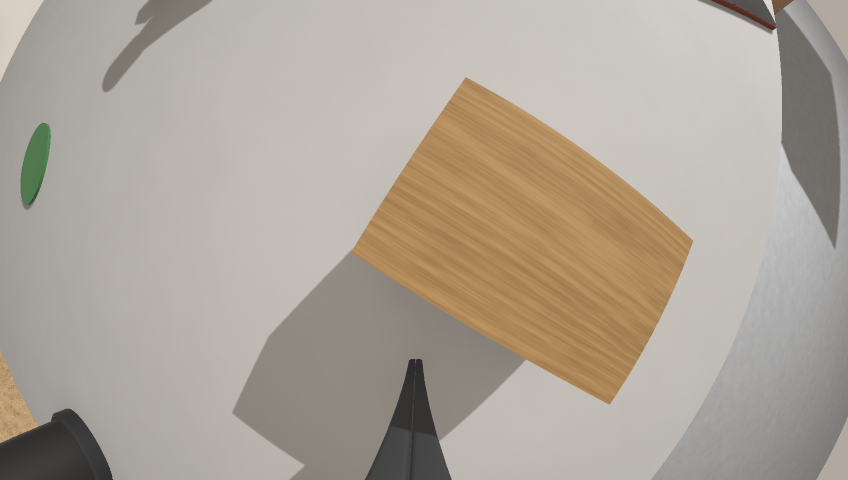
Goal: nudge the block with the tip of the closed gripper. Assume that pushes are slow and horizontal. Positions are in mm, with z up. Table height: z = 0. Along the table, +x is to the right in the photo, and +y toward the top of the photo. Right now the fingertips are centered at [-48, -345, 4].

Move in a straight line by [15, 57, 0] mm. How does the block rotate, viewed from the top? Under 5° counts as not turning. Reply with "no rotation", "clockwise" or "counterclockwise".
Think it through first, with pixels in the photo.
The push goes from [415, 363] to [450, 236].
In the photo, it goes mostly up.
The center of mass is at [517, 249]. Projected to the push's height, it's at [500, 250].
The push's line passes left of the center of mass.
Pushing up, left of the center of mass, turns it clockwise.
Answer: clockwise

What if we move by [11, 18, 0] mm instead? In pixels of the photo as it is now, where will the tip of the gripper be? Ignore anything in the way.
[440, 324]
